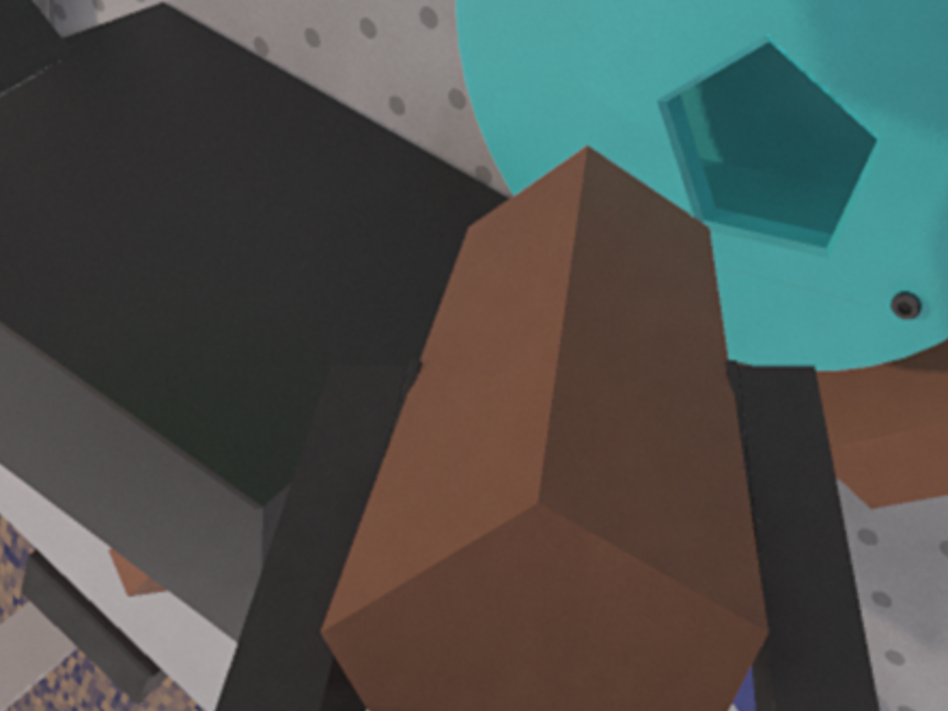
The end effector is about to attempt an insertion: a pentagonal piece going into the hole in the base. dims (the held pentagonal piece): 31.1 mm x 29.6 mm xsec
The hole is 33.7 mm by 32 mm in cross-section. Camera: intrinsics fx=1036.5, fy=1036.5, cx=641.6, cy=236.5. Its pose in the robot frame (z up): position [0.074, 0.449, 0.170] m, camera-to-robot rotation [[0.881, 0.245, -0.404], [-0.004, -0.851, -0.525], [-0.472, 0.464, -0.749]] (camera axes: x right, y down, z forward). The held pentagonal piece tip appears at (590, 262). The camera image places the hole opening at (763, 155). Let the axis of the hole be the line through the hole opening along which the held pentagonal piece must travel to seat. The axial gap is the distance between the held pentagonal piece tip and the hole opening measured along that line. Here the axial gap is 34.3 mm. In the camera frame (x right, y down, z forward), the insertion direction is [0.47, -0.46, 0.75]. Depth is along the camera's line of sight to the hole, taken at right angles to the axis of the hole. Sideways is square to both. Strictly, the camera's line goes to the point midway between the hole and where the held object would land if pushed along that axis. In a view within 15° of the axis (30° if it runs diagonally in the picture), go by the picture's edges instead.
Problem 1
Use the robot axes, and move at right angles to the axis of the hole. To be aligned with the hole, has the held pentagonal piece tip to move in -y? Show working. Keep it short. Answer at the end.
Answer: Move down in the image ≈ 6.5 mm, along [0.80, -0.60, 0.00]
Move away from the camera ≈ -8.1 mm, along [-0.60, -0.80, 0.00]
y: 6.5 × -0.6 + -8.1 × -0.8 = 2.6 mm
Answer: no

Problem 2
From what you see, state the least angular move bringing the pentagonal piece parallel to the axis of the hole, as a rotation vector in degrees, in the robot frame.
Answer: [7, -28, 0]

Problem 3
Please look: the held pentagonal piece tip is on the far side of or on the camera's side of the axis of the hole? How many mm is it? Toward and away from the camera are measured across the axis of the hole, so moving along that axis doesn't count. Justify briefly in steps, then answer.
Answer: Leading end at (590, 262), hole at (763, 155)
Gap along the axis ≈ 34.3 mm
Pushed straight in, it lands at (702, 156)
Its miss has a component of 43.8 px away from the camera
Scale that way ≈ 5.39 px/mm
Offset = 43.8 / 5.39 = 8.1 mm
Answer: 8.1 mm to the far side

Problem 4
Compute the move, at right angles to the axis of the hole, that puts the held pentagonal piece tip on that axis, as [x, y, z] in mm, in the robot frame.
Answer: [10.1, 2.5, 0.0]

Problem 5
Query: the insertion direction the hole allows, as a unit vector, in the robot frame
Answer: [0.00, 0.00, -1.00]

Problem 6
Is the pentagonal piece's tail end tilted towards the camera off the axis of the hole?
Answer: yes

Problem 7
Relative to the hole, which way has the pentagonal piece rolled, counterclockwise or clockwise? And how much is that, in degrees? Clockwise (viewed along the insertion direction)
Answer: 1° clockwise

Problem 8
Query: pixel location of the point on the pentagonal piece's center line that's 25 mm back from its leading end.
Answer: (579, 364)

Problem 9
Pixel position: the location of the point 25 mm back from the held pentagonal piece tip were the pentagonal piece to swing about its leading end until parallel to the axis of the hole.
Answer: (477, 369)
